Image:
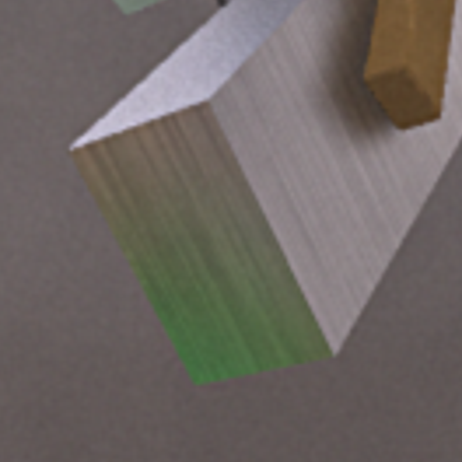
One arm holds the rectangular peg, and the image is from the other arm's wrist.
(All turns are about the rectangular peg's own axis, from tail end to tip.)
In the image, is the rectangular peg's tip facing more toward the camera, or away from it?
Toward
